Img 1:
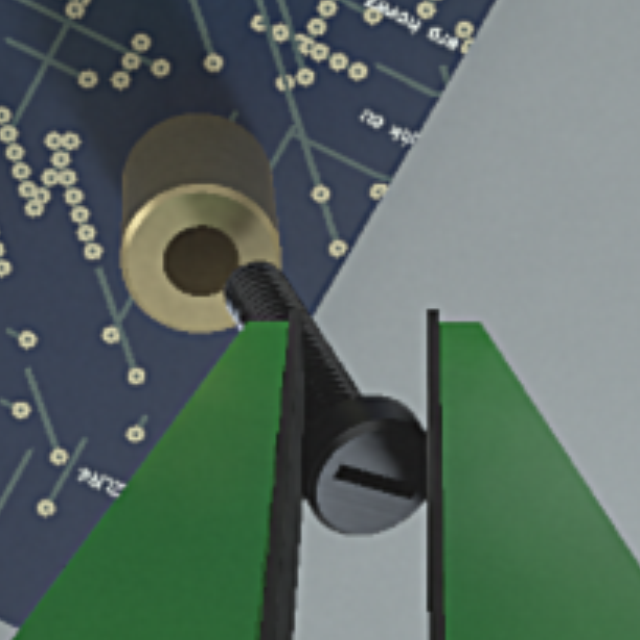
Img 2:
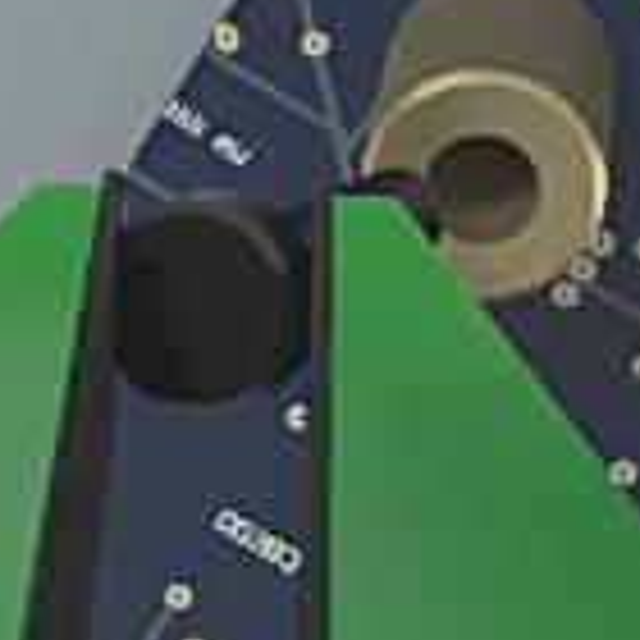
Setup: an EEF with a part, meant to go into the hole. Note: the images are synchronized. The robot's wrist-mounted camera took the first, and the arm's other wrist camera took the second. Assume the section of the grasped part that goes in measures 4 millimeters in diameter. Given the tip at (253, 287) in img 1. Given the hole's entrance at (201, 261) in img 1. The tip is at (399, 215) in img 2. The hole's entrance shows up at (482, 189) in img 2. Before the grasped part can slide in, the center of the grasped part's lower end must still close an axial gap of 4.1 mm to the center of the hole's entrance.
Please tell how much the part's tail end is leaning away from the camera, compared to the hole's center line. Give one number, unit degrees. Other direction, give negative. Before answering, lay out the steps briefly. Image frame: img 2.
Tip at (399, 215)
20 mm back along its center line: (207, 302)
If it were straight, that would be at (358, 416)
The difference has a component of 72.4 px nearer to the camera
At about 26.5 px/mm, that's 72.4 / 26.5 = 2.7 mm
Its tail end leans asin(2.7 / 20) = 8° that way, so its tip points further from the camera
Answer: -8

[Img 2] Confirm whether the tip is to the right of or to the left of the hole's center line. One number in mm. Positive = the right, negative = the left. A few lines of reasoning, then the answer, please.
Tip at (399, 215), hole at (482, 189)
Gap along the axis ≈ 4.1 mm
Pushed straight in, it lands at (406, 179)
Its miss has a component of 76.9 px to the left
Scale that way ≈ 25.26 px/mm
Offset = 76.9 / 25.26 = 3.0 mm
Answer: -3.0

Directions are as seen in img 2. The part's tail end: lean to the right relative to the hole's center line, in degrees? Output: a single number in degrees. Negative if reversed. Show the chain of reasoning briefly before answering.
Tip at (399, 215)
20 mm back along its center line: (207, 302)
If it were straight, that would be at (358, 416)
The difference has a component of 169.4 px to the left
At about 28.65 px/mm, that's 169.4 / 28.65 = 5.9 mm
Its tail end leans asin(5.9 / 20) = 17° that way, so its tip points to the right
Answer: -17
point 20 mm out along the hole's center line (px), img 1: (206, 391)
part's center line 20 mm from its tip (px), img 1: (367, 468)
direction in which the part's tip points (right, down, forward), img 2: [0.36, -0.11, 0.93]
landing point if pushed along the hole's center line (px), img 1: (251, 262)

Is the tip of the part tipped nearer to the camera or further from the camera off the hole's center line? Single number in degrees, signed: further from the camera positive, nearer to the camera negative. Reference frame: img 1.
-11

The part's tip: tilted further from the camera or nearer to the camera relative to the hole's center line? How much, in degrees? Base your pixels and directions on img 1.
nearer, 11 deg
